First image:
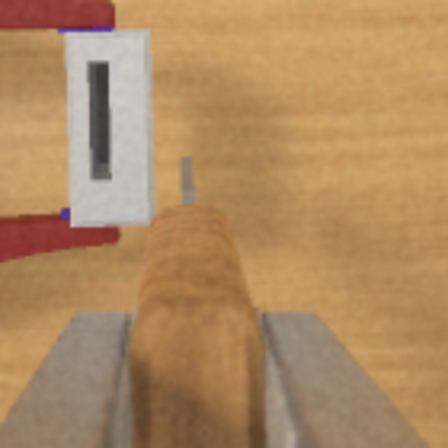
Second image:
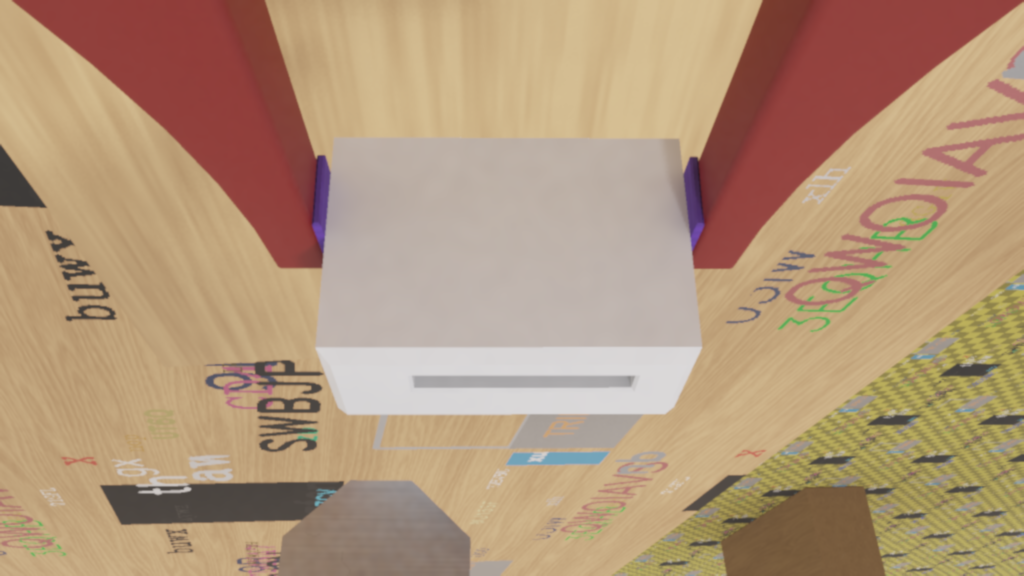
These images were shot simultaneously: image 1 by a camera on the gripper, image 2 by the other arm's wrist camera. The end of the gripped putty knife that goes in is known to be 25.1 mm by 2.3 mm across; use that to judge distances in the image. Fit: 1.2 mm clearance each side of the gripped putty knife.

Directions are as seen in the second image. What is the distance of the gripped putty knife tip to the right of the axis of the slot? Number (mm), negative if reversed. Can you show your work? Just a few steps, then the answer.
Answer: Tip at (381, 481), slot at (523, 384)
Gap along the axis ≈ 6.6 mm
Pushed straight in, it lands at (383, 436)
Its miss has a component of 138.2 px to the left
Scale that way ≈ 7.53 px/mm
Offset = 138.2 / 7.53 = 18.4 mm
Answer: -18.4

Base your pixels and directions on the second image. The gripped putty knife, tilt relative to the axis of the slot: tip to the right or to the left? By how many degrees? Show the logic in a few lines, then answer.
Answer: Tip at (381, 481)
10 mm back along its center line: (376, 554)
If it were straight, that would be at (377, 554)
The difference has a component of 1.3 px to the left
At about 7.52 px/mm, that's 1.3 / 7.52 = 0.2 mm
Its tail end leans asin(0.2 / 10) = 1° that way, so its tip points to the right
Answer: 1° right

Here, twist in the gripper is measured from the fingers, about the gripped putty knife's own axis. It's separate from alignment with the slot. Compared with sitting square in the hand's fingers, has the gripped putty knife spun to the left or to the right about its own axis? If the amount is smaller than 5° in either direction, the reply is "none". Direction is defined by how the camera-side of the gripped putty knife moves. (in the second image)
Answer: none

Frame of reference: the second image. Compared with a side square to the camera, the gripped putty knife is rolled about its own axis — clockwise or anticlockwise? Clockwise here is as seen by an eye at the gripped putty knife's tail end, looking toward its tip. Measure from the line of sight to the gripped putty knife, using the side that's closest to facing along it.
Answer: Anticlockwise

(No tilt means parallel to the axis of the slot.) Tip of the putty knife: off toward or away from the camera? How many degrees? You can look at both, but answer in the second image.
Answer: Away, 2°

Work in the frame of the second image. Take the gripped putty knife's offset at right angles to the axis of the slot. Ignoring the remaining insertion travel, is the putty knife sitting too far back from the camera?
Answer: Yes.

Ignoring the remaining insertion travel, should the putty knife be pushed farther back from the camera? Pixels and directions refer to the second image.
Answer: No.
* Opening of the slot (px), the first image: (99, 121)
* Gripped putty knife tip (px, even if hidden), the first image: (187, 206)
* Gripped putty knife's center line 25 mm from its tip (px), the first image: (188, 232)
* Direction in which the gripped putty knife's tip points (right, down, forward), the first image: [0.00, 0.00, 1.00]
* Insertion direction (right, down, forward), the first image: [-0.03, 0.02, 1.00]
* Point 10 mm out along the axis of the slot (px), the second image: (525, 461)
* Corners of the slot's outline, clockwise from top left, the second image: (411, 377), (636, 376), (631, 390), (414, 391)
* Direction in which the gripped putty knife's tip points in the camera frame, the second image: [0.00, -0.87, 0.49]
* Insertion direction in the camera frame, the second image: [-0.01, -0.89, 0.46]
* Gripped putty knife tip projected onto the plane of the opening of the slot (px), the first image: (186, 201)

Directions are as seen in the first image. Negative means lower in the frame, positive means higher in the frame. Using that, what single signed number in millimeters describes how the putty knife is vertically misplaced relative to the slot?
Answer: -18.7 mm

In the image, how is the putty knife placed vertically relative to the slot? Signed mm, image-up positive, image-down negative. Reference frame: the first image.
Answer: -18.7 mm
